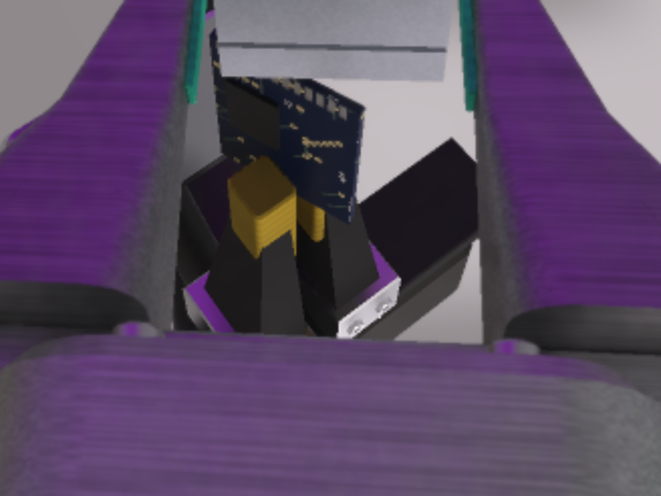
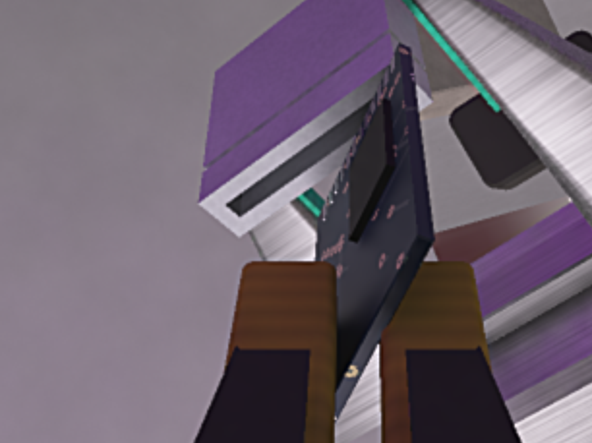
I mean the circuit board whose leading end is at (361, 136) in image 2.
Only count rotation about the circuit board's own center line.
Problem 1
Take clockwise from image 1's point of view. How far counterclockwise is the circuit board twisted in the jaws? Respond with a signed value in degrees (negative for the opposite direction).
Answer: +22.3
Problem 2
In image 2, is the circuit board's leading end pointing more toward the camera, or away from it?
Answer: Away
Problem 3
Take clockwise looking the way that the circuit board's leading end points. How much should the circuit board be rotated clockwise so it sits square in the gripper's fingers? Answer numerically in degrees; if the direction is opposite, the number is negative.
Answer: -22.3
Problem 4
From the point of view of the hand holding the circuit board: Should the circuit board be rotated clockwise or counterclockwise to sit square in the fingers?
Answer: Counterclockwise
